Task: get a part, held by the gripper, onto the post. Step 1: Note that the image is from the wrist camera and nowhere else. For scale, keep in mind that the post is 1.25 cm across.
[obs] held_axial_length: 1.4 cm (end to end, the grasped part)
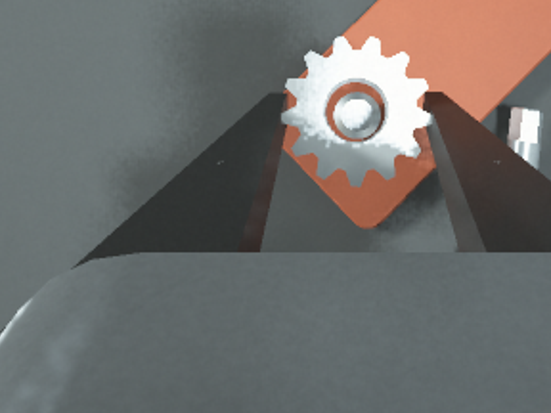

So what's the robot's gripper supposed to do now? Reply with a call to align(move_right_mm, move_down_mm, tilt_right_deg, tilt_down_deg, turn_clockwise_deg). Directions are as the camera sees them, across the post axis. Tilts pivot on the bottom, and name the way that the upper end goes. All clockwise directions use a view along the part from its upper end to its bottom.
align(0.5, 0.7, 0, 0, 0)
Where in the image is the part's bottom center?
[355, 111]
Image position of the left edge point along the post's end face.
[341, 115]
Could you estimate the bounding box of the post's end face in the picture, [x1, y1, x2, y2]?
[341, 99, 373, 131]
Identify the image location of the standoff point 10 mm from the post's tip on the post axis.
[357, 114]
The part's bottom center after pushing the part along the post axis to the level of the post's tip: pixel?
[355, 112]
